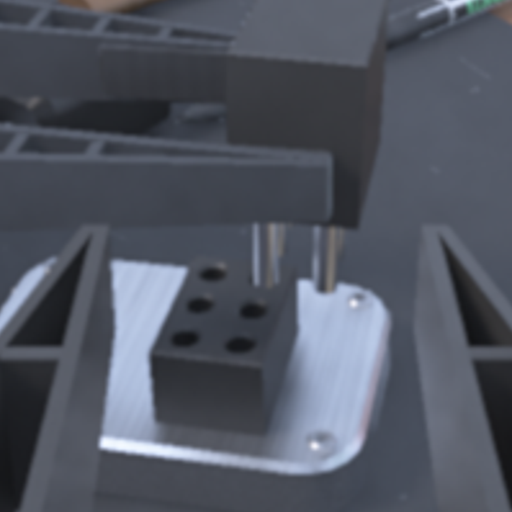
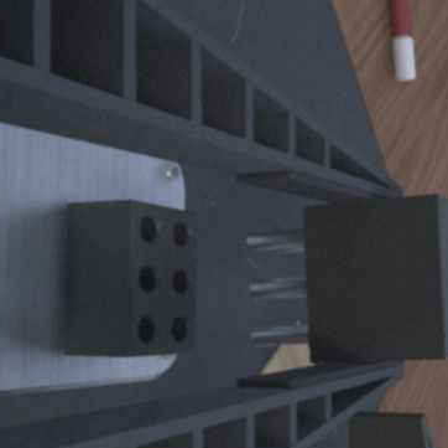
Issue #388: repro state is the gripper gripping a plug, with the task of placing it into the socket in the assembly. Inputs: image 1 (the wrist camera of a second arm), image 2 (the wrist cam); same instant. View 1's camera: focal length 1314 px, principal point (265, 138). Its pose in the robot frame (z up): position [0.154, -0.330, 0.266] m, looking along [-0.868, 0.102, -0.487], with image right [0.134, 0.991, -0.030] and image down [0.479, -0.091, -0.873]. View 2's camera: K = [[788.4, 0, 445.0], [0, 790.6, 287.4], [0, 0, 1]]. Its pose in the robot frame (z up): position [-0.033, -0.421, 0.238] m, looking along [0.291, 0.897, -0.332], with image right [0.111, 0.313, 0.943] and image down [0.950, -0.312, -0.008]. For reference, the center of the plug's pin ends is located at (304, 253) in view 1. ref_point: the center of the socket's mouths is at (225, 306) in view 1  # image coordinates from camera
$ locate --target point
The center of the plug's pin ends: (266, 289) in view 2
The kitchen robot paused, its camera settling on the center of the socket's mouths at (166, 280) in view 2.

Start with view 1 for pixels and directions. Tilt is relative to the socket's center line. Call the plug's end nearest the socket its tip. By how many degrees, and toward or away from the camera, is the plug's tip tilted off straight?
2 degrees, toward the camera.
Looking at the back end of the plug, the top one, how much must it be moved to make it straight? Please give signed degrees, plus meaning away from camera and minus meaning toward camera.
-2°
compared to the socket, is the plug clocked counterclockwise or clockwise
counterclockwise
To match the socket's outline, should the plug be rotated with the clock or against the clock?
with
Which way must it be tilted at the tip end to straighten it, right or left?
right
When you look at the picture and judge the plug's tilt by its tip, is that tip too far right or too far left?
The tip is too far left.
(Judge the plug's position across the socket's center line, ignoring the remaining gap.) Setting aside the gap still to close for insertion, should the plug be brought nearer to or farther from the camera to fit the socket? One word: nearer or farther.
farther
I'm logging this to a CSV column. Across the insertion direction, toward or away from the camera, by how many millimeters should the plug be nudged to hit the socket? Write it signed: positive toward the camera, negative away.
-4
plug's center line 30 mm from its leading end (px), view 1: (311, 54)
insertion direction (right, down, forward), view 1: [0.03, 0.87, 0.49]
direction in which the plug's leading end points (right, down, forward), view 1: [-0.02, 0.89, 0.45]
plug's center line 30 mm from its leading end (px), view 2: (430, 279)
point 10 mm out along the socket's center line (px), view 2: (218, 279)
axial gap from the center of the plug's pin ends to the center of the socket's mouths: 11 mm
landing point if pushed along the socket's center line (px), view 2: (211, 289)
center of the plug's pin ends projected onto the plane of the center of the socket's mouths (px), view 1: (305, 319)
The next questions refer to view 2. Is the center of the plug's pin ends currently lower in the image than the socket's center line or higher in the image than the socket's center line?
lower
